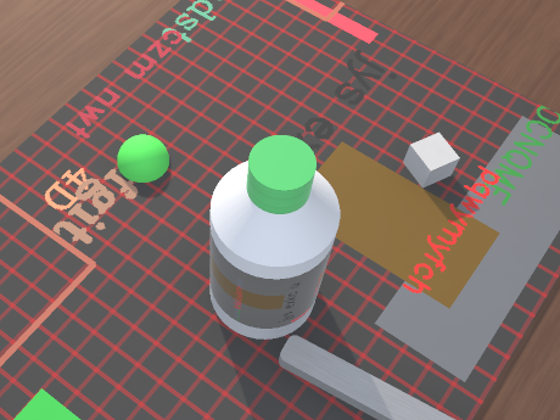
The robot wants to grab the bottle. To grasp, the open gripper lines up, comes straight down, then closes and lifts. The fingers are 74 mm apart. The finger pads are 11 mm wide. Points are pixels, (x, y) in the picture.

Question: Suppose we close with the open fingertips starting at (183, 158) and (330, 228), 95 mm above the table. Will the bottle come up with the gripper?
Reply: Yes
